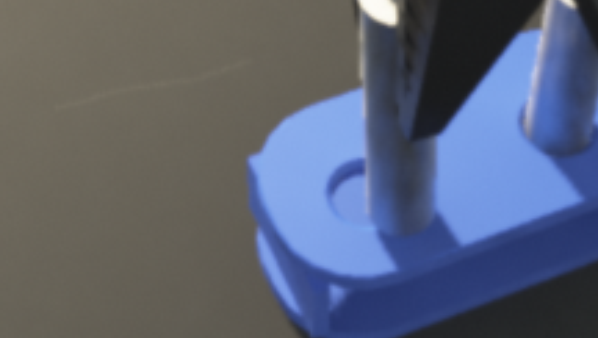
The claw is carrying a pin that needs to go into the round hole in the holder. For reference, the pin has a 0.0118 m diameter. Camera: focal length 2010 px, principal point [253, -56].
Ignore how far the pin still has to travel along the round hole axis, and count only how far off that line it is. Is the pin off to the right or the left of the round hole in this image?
The right

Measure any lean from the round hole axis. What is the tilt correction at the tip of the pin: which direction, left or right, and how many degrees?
Left, 3°

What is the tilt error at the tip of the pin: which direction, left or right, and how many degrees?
Right, 3°

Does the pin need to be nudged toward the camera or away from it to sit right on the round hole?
Away from it

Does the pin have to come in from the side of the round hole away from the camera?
No
